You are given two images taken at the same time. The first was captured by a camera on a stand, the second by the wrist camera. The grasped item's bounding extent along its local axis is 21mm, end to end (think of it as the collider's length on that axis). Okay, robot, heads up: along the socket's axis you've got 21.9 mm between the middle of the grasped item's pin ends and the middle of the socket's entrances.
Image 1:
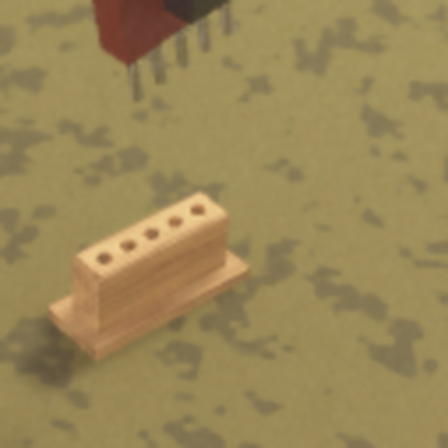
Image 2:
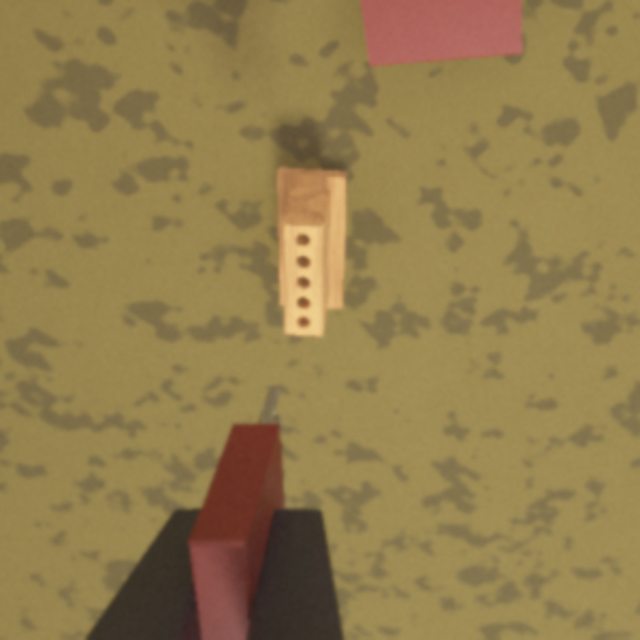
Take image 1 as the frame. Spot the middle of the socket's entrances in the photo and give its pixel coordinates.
(151, 233)
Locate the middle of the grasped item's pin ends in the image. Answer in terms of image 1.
(183, 64)
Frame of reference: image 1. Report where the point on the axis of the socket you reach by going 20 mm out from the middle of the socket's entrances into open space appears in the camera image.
(155, 93)
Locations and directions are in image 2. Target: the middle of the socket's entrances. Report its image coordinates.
(302, 282)
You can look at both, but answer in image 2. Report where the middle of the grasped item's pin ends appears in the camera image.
(277, 446)
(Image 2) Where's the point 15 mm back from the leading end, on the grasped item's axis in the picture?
(244, 566)
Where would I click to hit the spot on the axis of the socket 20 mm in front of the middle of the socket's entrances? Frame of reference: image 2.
(276, 404)
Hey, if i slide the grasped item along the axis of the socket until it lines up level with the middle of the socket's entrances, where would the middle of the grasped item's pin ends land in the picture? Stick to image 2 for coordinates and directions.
(306, 308)
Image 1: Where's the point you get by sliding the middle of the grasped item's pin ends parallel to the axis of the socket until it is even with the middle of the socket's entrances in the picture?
(178, 216)
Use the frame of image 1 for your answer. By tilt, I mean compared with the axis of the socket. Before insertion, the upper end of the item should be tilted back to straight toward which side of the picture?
Right
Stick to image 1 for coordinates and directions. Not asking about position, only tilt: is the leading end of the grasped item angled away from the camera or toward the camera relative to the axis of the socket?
Away
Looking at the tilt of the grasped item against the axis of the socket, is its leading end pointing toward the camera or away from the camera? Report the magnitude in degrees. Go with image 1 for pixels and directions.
8° away
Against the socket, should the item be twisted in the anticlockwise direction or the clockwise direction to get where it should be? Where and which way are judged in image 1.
clockwise
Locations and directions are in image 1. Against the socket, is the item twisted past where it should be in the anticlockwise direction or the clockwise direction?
anticlockwise
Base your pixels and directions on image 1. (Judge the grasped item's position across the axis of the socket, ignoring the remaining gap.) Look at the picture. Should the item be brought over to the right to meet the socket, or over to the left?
left
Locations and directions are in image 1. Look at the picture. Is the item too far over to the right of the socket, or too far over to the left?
right
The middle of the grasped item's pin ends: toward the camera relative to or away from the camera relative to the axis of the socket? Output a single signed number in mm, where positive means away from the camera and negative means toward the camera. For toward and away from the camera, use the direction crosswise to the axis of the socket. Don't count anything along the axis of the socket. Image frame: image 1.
3.1
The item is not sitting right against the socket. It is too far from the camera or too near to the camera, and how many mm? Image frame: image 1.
Too far from the camera, by 3.1 mm.
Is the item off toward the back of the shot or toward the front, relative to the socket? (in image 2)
Toward the back
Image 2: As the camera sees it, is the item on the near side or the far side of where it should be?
the far side
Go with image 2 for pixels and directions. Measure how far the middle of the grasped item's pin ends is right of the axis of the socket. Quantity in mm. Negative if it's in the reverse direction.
1.1
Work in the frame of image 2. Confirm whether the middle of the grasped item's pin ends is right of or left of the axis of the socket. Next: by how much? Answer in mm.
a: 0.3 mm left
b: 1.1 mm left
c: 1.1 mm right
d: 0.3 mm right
c
